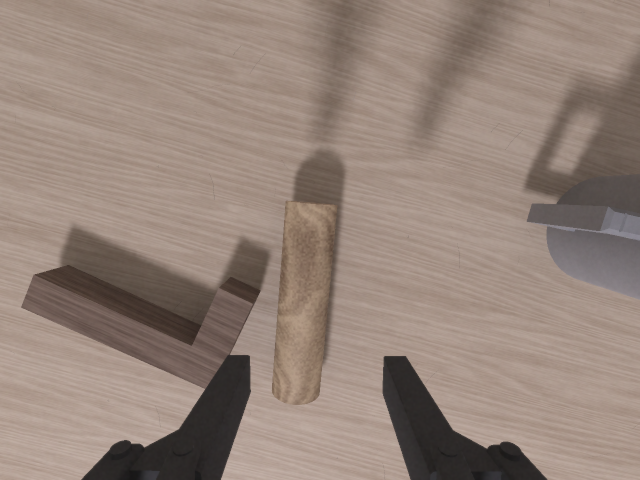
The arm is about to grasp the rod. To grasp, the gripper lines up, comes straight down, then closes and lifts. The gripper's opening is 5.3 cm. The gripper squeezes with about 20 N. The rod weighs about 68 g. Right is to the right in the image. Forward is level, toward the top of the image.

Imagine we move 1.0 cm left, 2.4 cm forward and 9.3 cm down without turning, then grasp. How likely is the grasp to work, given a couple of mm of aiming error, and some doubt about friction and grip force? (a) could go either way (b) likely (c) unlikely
b
